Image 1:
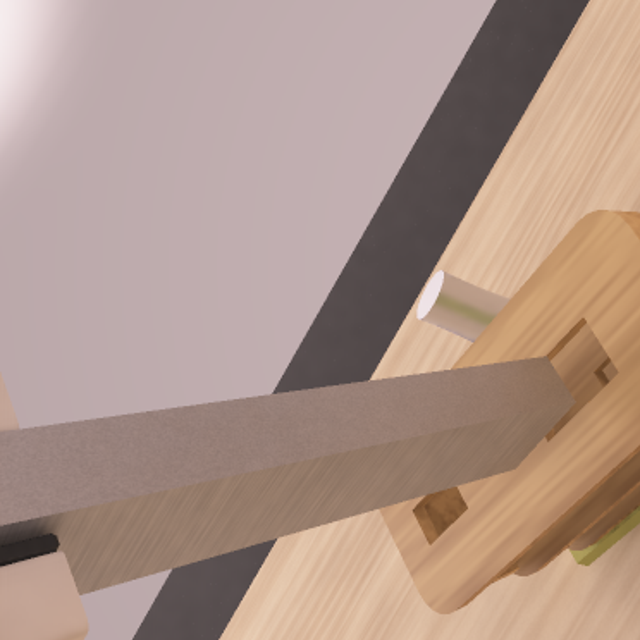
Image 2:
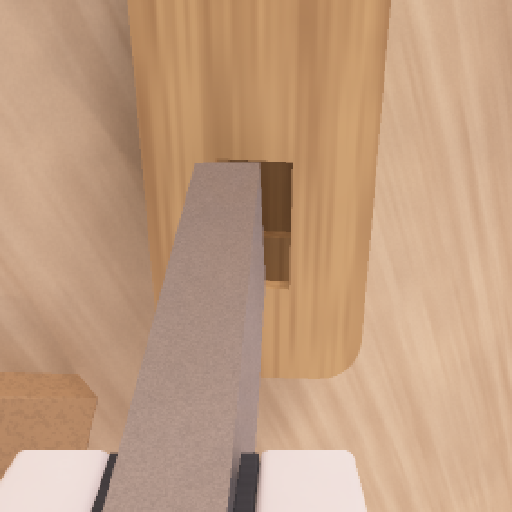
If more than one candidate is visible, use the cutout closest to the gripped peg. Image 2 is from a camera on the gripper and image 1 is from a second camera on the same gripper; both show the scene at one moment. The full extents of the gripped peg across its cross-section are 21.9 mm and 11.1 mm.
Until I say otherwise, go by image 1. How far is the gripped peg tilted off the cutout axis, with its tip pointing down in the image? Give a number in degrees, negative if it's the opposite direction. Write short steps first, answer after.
Tip at [530, 413]
50 mm back along its center line: [276, 468]
If it were straight, that would be at [279, 475]
The difference has a component of 7.2 px up in the image
At about 7.07 px/mm, that's 7.2 / 7.07 = 1.0 mm
Its tail end leans asin(1.0 / 50) = 1° that way, so its tip points down in the image
Answer: 1
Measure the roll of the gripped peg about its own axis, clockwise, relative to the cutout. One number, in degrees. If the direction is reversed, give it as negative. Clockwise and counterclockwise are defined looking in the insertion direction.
-3
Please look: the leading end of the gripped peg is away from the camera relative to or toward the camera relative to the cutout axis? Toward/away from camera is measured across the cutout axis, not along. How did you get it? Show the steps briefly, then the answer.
Image 1: tip at [530, 413], cutout at [565, 380]
Image 2: tip at [231, 225], cutout at [254, 227]
Let g be the gap along the axis, d the offset away from image 1's camera, and s the offset downward in image 1
s ≈ 4.9 mm
In image 1 it looks 7.7 mm out along the axis: 0.68 g + 0.73 d - 0.02 s = 7.7
In image 2 it looks 0.5 mm out along the axis: 0.38 g - 0.88 d - 0.27 s = 0.5
Solving: g = 9.4 mm, d = 2.0 mm
Answer: away
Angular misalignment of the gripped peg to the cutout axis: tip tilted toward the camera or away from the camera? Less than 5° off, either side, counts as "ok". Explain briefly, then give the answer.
If it were straight, the gripped peg would be seen about 46° from end-on
It's seen about 46° from end-on
Its tail end leans 46 - 46 = 0°
Answer: ok
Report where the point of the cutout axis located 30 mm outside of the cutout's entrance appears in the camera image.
[447, 405]
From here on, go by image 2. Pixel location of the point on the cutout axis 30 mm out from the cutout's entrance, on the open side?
[244, 299]
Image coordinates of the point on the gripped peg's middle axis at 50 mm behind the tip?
[210, 372]
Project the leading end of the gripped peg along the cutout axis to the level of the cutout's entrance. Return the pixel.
[235, 206]
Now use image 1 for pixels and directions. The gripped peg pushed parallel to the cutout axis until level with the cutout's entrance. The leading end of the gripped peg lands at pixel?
[563, 405]
